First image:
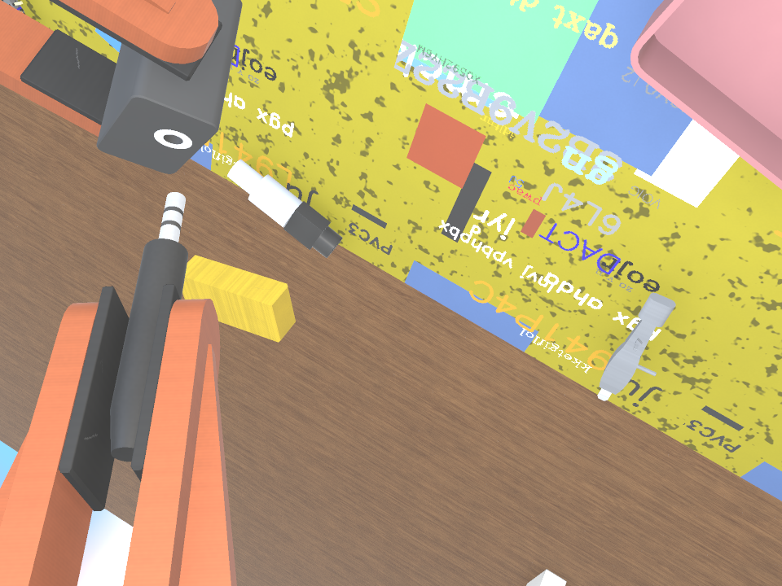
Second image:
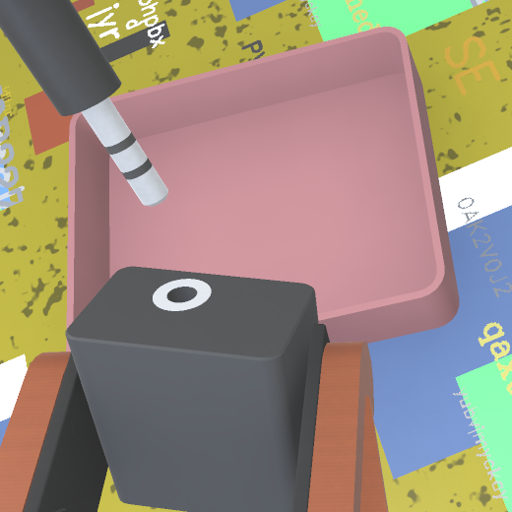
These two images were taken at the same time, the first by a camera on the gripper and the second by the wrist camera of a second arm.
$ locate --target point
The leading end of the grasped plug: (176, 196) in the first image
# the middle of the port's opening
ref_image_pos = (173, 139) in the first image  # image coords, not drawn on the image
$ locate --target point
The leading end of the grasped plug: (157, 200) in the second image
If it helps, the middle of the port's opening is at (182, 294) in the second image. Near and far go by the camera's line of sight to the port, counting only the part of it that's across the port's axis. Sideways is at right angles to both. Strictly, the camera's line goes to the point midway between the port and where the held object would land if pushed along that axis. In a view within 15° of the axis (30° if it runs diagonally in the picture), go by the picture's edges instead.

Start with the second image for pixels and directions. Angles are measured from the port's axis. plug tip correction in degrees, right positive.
-19.6
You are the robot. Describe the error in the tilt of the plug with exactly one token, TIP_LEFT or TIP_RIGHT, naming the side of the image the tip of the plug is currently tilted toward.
TIP_RIGHT
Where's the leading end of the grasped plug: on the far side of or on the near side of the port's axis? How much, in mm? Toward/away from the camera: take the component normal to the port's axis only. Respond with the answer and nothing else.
far side, 3 mm
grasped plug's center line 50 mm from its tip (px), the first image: (132, 436)
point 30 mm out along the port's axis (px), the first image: (142, 284)
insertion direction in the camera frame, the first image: [0.10, -0.95, 0.31]
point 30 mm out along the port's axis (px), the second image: (131, 64)
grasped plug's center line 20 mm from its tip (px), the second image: (58, 48)
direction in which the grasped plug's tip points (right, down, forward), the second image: [0.34, 0.73, 0.60]
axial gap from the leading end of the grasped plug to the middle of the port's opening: 12 mm
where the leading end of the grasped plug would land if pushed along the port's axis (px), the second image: (176, 283)
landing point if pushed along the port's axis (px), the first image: (188, 140)
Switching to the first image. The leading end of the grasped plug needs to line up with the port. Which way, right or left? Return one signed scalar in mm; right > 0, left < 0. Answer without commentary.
-3
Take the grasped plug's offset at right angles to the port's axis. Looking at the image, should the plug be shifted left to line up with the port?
Yes
